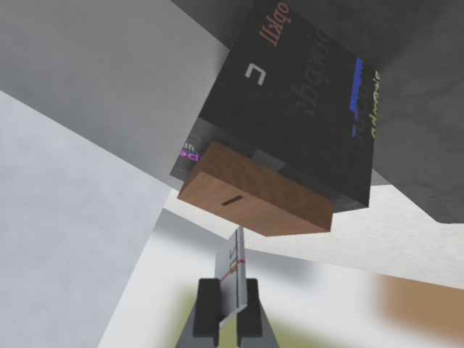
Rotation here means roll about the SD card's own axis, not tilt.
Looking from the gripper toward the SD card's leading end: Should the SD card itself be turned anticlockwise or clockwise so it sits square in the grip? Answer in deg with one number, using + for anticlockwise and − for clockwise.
27.2

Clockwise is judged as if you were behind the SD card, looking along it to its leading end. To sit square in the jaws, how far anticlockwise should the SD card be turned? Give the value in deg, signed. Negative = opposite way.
27.2
